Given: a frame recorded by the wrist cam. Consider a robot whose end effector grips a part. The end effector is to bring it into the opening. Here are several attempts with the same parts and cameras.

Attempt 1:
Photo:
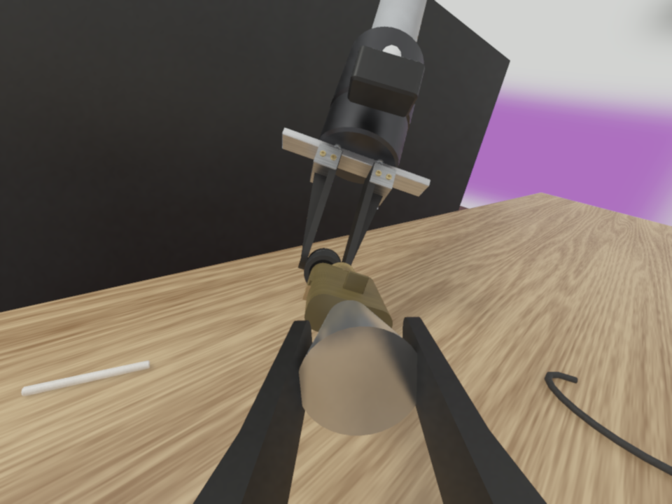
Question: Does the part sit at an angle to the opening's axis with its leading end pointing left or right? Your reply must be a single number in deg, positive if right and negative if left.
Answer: -2

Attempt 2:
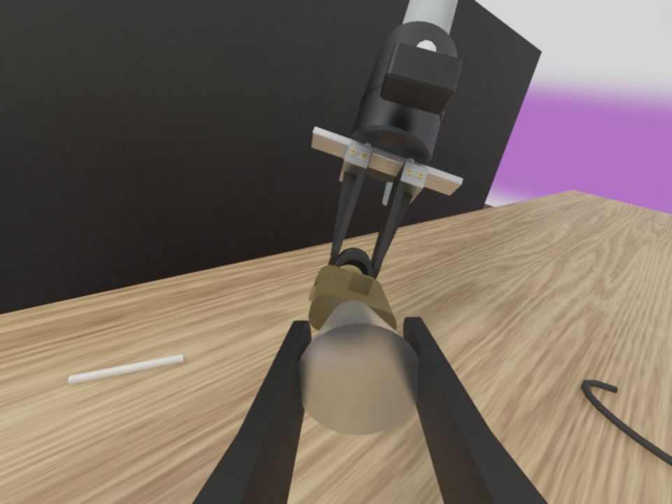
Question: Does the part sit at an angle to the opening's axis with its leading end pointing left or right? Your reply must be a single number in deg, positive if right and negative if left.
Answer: -2

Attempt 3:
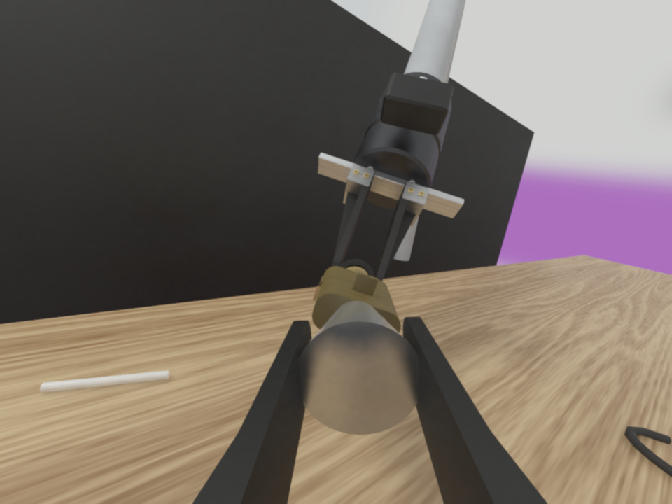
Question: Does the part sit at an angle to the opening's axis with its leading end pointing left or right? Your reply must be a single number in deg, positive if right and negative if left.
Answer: -2

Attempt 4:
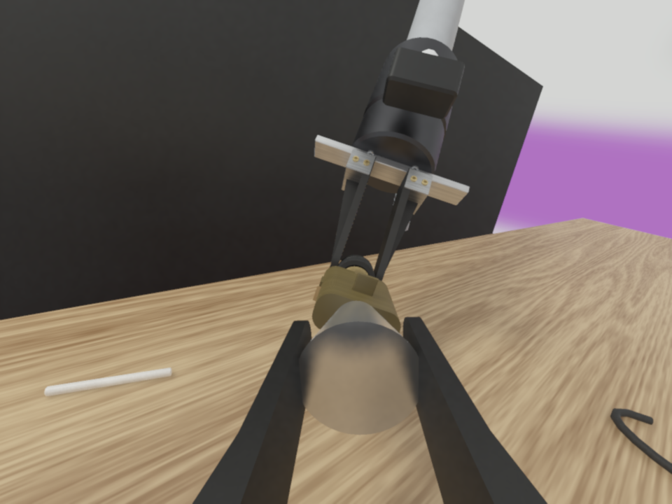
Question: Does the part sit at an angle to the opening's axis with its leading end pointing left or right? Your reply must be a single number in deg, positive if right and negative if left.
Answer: -1

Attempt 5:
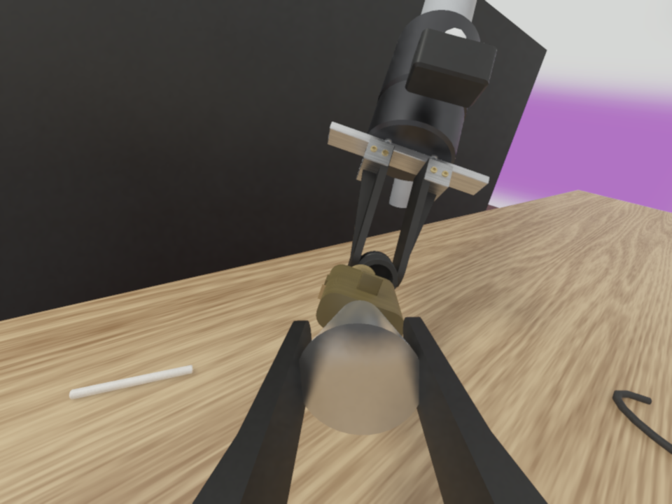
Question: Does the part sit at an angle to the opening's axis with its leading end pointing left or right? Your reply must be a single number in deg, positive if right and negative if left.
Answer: 2
